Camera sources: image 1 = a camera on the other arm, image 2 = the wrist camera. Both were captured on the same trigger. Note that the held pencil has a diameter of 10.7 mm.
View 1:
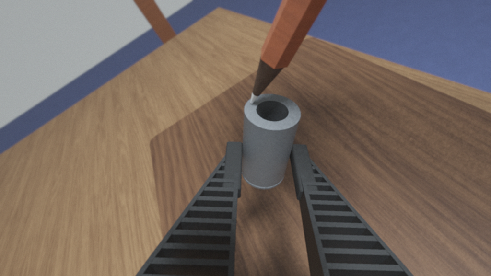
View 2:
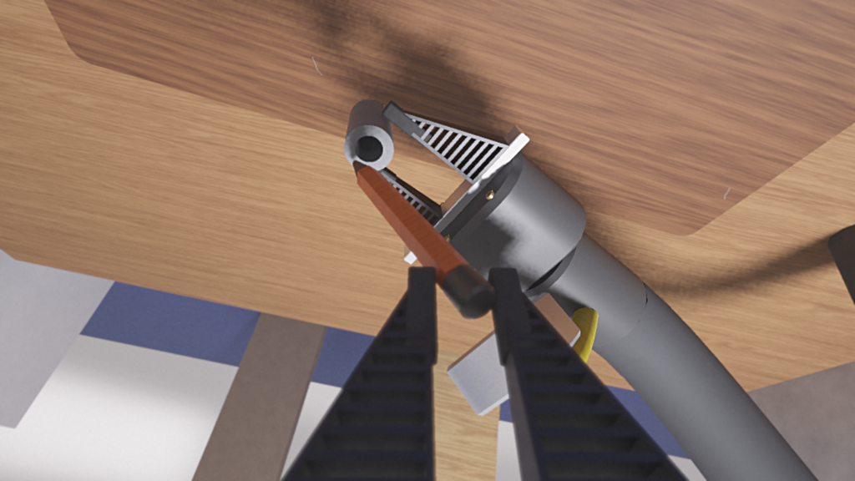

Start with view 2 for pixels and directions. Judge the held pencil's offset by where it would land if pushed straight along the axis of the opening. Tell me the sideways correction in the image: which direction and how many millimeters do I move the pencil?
Right, 7.3 mm
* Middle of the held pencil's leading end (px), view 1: [251, 102]

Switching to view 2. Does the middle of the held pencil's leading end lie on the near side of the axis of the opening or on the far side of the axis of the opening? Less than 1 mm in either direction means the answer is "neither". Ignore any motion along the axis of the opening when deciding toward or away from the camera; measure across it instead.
Far side

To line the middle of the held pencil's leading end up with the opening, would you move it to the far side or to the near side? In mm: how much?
5.7 mm to the near side
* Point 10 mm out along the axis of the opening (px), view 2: [368, 158]
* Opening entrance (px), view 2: [369, 149]
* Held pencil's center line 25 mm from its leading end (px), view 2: [368, 177]
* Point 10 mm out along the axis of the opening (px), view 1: [275, 89]

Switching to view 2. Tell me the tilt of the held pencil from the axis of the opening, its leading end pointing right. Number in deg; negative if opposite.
-18

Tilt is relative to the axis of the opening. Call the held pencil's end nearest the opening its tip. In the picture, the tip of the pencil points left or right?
left
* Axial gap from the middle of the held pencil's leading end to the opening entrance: 0.8 mm
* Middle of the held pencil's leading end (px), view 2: [352, 159]
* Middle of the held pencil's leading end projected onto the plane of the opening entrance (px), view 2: [352, 158]
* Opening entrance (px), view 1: [272, 110]
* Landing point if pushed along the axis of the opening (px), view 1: [251, 104]
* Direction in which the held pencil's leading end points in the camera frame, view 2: [-0.42, -0.47, 0.78]

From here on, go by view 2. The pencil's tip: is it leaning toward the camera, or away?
away

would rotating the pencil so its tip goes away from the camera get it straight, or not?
no
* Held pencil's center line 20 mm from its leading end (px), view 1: [269, 66]

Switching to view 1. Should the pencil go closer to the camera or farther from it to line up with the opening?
Closer

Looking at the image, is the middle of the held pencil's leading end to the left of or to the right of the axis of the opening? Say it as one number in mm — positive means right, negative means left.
-8.9

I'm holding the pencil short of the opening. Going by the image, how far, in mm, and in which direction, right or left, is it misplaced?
8.9 mm, left
